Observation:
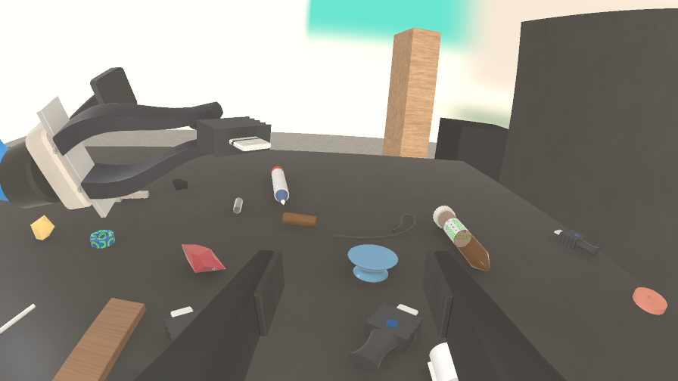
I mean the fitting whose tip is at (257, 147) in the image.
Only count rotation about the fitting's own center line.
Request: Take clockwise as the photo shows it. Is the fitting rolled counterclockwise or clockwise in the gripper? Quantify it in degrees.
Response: clockwise, 24.5°
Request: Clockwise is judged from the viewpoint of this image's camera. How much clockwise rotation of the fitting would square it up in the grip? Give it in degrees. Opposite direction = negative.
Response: -24.5
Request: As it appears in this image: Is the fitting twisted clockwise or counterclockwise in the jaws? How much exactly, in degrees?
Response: clockwise, 24.5°
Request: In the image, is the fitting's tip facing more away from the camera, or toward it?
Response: toward
